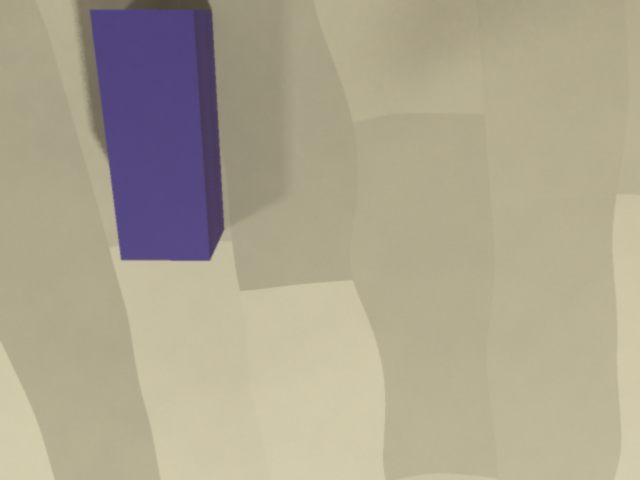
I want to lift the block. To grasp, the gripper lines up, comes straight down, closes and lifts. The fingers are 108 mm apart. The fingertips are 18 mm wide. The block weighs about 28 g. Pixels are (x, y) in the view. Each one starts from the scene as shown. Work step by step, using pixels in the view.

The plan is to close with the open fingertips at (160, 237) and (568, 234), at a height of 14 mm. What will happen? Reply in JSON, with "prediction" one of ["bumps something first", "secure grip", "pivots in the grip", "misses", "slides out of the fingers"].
Way in: a finger hits the block at (146, 218).
Answer: {"prediction": "bumps something first"}

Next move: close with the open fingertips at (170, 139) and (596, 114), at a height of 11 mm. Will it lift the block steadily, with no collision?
Way in: a finger hits the block at (162, 184).
Answer: No.
